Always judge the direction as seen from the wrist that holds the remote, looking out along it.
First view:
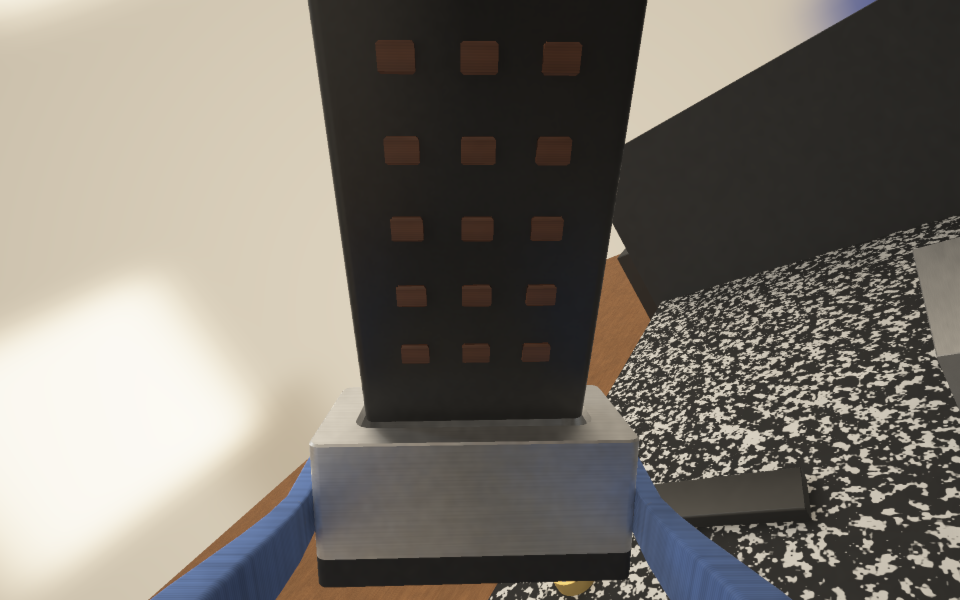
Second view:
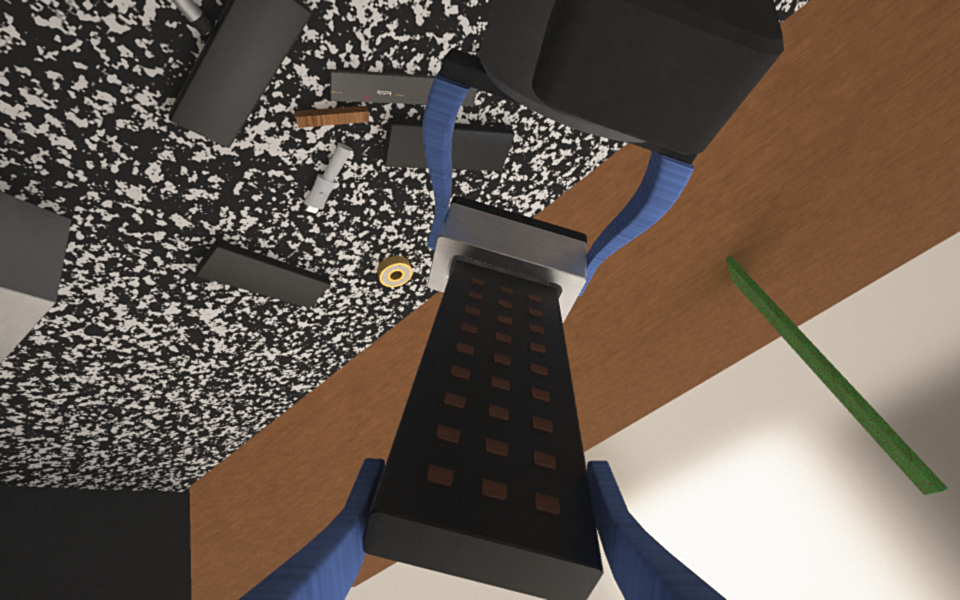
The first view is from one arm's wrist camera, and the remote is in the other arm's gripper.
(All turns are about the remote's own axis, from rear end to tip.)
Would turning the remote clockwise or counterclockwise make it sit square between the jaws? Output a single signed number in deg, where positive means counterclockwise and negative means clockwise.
16
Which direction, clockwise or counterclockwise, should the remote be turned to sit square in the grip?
counterclockwise
